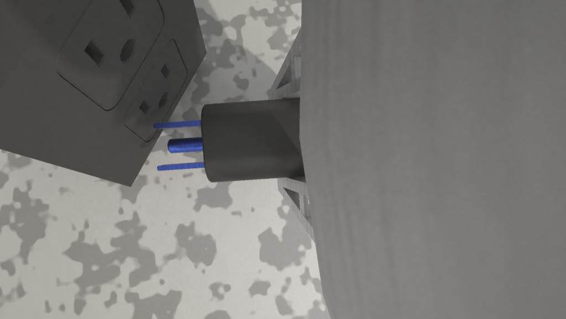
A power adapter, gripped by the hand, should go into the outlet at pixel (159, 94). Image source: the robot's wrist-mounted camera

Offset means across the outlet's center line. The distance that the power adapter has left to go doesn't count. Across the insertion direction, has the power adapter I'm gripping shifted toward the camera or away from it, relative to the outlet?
It has shifted away from the camera.

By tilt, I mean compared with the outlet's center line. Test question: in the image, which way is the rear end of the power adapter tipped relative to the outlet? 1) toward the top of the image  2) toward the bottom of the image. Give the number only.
1

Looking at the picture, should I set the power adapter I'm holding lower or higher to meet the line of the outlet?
higher

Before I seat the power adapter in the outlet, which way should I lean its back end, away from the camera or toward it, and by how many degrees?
Away from the camera, by 3 degrees.
